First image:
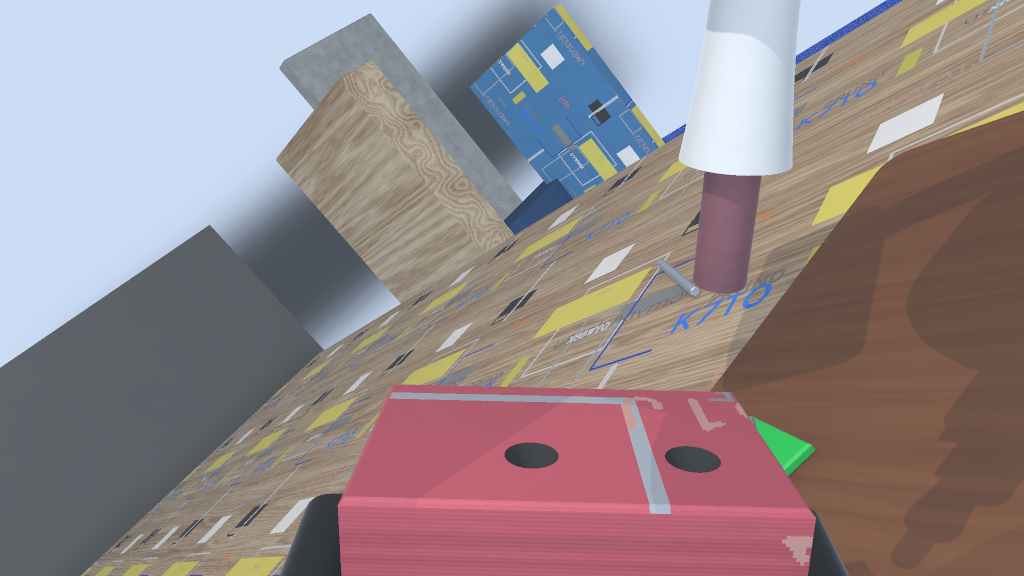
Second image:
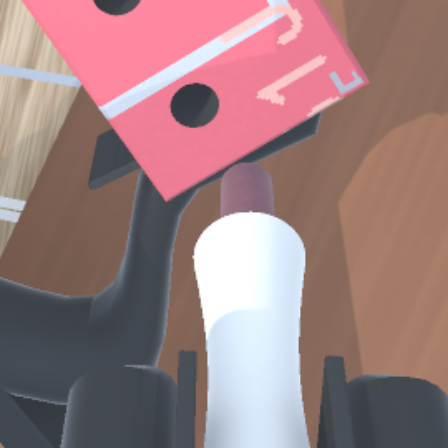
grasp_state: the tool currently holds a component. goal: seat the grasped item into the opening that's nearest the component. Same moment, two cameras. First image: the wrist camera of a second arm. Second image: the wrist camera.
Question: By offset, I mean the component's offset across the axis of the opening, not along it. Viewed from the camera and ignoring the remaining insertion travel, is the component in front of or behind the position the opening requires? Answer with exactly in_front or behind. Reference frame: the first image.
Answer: behind
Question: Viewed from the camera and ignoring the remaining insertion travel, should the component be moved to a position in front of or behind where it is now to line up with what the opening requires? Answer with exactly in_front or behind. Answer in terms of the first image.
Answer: in_front
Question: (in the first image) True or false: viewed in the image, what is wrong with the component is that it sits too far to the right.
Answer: True
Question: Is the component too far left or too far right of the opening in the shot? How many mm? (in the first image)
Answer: Right, 0.9 mm
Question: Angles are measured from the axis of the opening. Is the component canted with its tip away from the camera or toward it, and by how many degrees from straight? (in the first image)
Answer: Tip away from the camera, 8°
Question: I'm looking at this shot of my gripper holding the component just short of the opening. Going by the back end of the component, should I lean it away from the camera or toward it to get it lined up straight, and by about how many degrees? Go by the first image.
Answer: Away from the camera, 8°
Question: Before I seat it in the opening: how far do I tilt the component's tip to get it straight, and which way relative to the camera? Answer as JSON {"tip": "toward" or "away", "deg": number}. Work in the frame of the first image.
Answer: {"tip": "toward", "deg": 8}
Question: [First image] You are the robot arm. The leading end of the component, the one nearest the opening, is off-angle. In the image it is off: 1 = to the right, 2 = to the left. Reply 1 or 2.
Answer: 2
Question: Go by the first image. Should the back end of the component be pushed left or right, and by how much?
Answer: Left, 2°
